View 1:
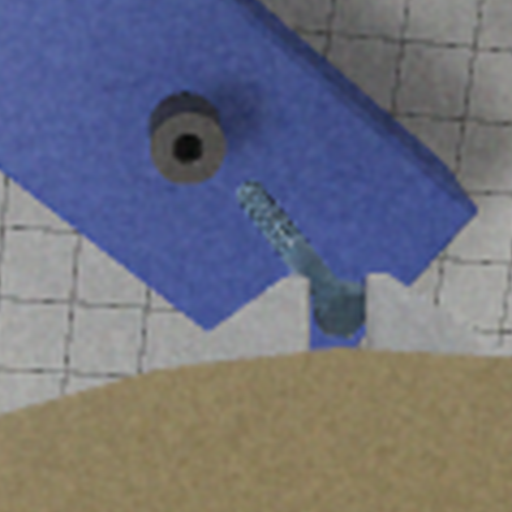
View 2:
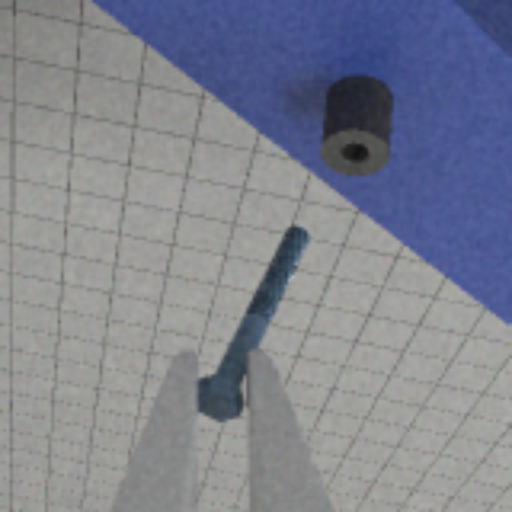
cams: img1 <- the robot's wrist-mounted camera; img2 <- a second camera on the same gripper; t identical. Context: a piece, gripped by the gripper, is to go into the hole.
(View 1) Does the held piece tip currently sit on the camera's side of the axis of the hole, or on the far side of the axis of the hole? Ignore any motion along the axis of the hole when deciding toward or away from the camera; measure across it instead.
far side

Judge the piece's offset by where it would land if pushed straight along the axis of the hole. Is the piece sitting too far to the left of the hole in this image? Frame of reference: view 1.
No

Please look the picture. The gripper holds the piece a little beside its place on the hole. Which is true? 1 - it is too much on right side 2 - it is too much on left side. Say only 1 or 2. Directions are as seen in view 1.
1

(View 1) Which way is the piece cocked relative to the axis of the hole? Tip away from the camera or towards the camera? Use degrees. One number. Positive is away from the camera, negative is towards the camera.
-10

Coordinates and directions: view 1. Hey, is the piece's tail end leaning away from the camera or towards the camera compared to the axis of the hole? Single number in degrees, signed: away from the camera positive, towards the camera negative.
10

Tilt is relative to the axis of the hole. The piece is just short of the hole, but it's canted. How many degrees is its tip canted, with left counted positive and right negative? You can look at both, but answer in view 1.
+12°

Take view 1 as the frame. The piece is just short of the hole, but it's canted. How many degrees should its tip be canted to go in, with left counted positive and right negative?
-12°
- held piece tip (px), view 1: (249, 192)
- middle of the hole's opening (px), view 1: (188, 149)
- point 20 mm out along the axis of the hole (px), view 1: (198, 206)
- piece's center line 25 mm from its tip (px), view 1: (340, 307)
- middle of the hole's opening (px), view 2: (354, 153)
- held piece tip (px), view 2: (298, 234)
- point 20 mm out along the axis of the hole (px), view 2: (342, 288)
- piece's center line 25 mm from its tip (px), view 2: (219, 396)
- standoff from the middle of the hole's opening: 14.0 mm
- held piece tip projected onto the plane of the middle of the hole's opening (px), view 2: (309, 143)
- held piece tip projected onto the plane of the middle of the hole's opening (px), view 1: (238, 154)

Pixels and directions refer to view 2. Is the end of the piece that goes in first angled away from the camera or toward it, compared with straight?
away

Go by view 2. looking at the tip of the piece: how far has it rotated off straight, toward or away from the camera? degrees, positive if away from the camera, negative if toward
+8°
